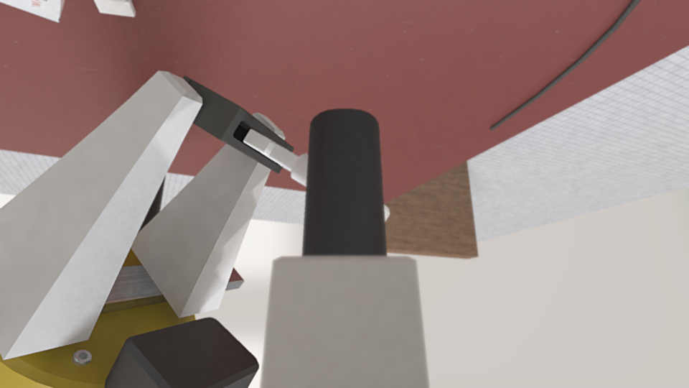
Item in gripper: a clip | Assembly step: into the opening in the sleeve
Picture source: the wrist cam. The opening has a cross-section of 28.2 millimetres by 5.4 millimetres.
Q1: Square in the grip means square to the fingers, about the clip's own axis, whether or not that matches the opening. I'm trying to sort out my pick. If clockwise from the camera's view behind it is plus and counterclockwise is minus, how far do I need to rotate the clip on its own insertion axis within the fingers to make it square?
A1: 25.4°
